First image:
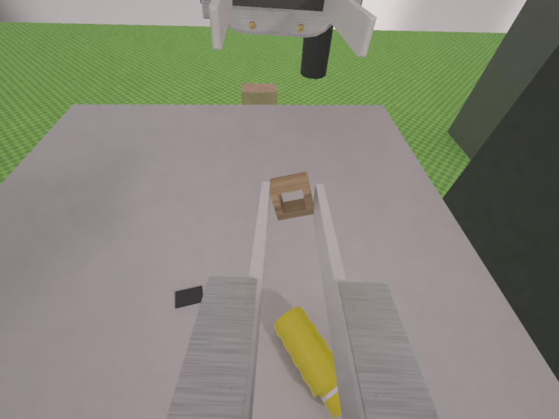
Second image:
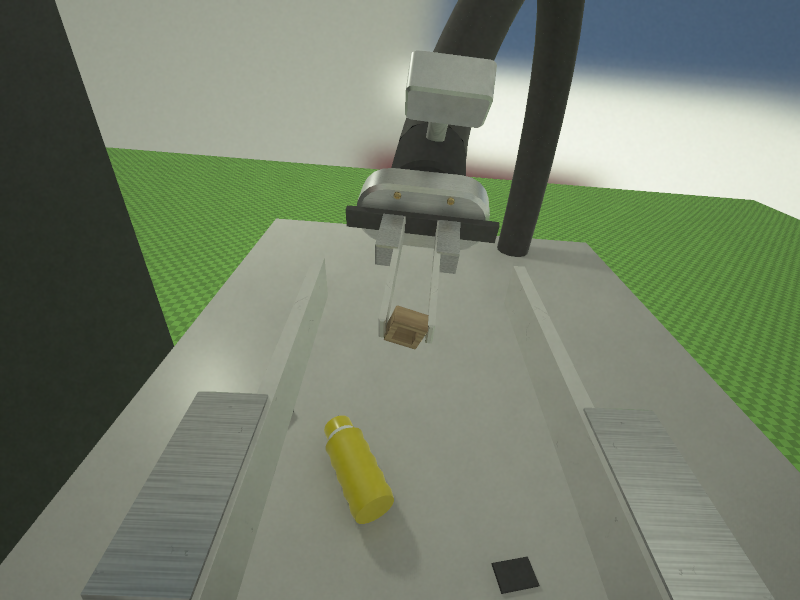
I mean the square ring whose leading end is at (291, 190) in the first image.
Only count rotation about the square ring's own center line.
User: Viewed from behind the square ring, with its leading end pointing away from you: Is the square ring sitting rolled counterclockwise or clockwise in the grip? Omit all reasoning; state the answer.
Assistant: Counterclockwise

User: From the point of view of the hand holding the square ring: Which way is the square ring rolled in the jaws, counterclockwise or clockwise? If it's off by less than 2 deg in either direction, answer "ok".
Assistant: Counterclockwise

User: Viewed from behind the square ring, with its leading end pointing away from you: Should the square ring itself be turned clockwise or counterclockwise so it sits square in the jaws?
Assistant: Clockwise
